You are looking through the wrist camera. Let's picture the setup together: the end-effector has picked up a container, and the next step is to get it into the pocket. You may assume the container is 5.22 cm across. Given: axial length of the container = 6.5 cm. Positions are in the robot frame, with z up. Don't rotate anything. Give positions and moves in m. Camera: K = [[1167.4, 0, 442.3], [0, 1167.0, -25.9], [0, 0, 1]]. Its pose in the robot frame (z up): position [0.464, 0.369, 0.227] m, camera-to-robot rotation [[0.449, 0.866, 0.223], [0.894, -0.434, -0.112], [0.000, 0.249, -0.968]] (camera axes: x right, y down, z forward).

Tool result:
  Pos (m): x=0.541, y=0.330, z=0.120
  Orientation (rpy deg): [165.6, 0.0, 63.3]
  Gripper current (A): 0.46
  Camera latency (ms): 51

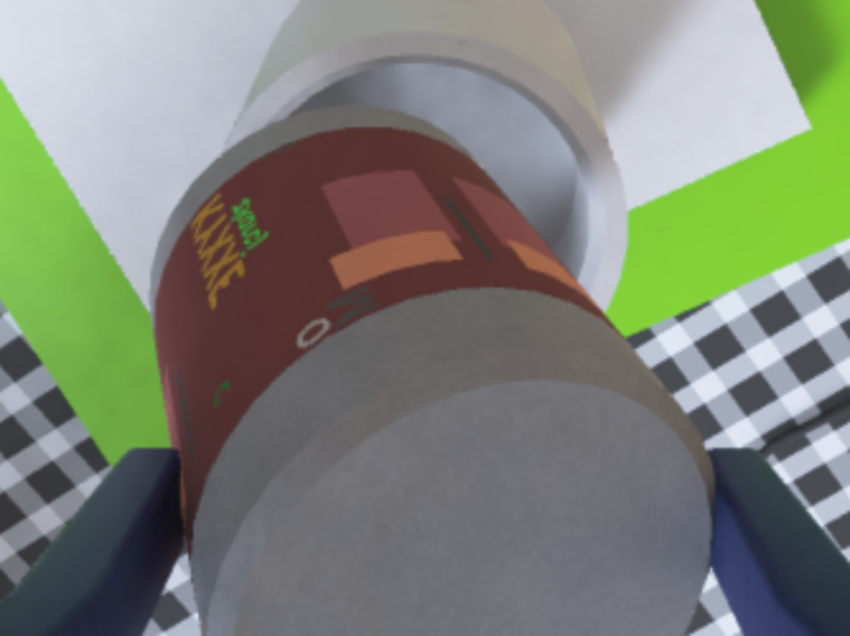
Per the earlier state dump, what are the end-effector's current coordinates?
x=0.541, y=0.330, z=0.120
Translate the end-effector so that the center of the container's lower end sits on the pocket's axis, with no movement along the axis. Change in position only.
x=0.005, y=0.011, z=0.000
